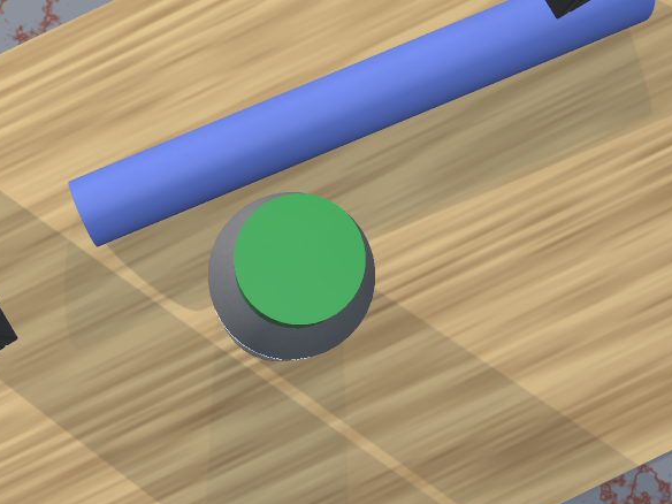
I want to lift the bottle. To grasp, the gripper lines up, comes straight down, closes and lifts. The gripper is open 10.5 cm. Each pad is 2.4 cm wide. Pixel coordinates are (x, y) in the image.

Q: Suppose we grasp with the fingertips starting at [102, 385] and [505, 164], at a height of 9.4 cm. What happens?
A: It's held firmly, and lifts cleanly.
